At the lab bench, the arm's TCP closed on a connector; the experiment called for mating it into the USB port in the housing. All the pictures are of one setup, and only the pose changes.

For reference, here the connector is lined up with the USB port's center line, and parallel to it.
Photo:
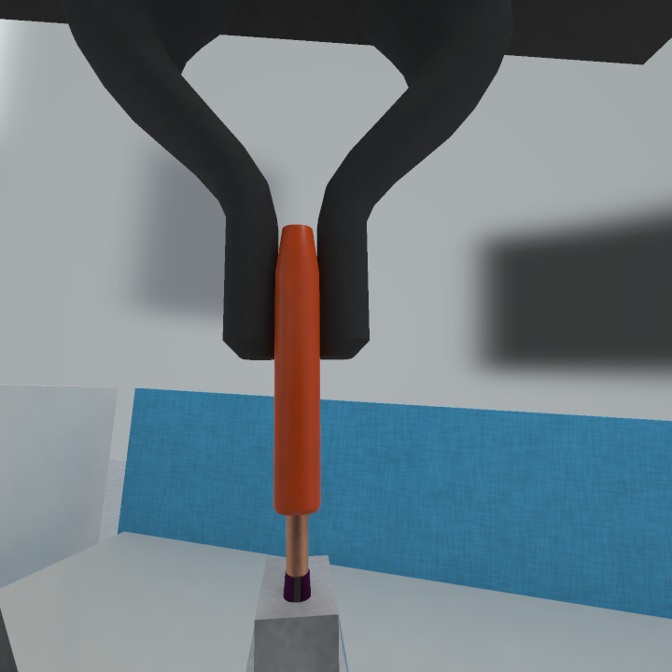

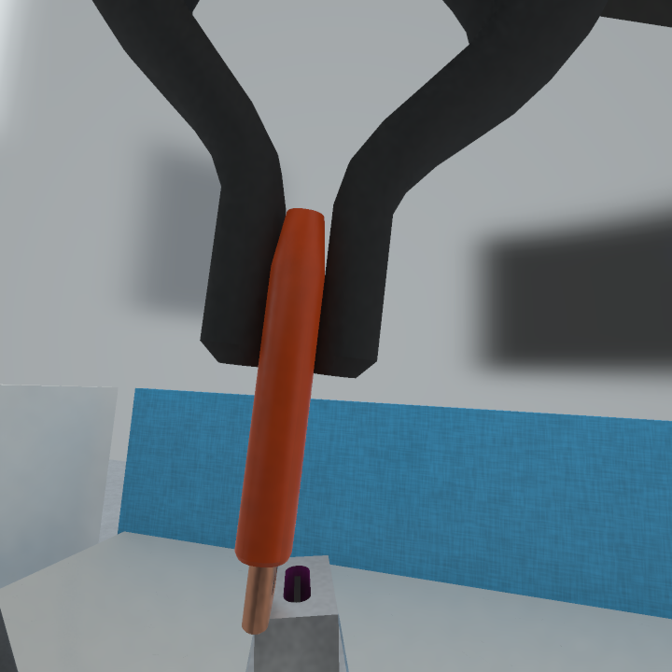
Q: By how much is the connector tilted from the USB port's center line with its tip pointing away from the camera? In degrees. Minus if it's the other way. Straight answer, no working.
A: 5
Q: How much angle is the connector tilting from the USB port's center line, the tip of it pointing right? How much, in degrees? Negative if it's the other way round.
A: -7
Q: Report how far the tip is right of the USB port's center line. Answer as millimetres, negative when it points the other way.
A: -4
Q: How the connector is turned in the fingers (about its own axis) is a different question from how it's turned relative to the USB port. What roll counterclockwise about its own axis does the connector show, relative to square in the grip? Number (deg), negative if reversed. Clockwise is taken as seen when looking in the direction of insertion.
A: 0
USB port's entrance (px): (297, 582)

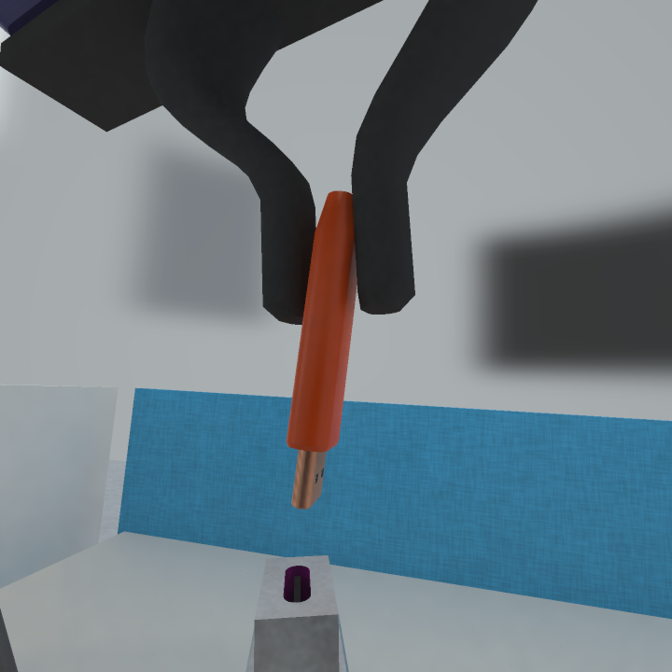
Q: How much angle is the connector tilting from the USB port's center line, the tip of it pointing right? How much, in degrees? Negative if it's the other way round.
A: -8
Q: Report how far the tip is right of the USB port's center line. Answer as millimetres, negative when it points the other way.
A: 1
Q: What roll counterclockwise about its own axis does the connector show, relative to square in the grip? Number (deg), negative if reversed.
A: 16
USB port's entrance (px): (297, 582)

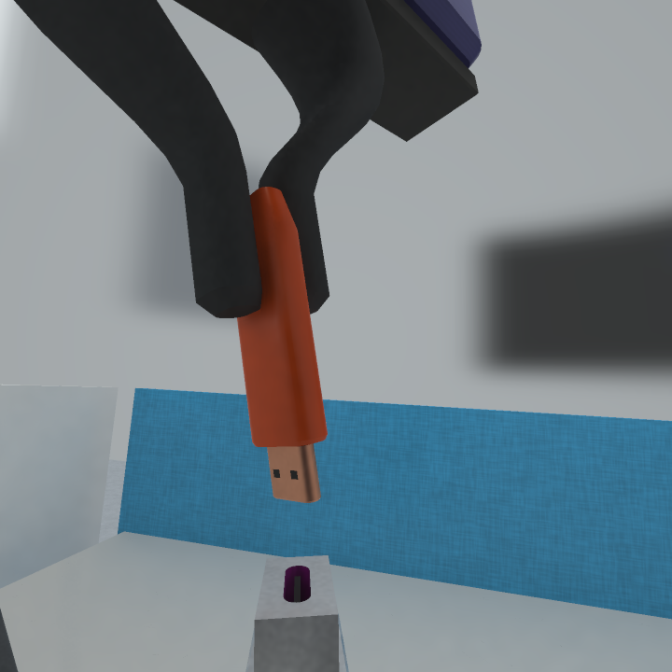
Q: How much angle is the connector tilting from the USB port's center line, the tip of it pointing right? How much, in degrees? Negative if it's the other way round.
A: 8
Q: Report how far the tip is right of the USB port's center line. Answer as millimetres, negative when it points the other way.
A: 0
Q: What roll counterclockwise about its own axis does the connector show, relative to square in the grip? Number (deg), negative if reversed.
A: 0
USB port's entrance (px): (297, 582)
